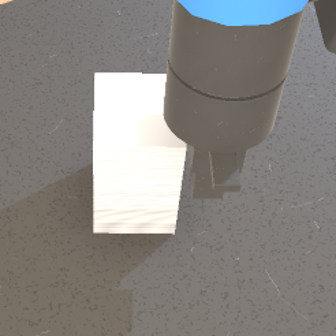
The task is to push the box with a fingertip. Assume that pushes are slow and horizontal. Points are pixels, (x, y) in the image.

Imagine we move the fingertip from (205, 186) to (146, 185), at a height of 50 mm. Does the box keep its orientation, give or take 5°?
No

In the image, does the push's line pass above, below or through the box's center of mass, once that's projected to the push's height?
Below it

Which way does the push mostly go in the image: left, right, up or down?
left
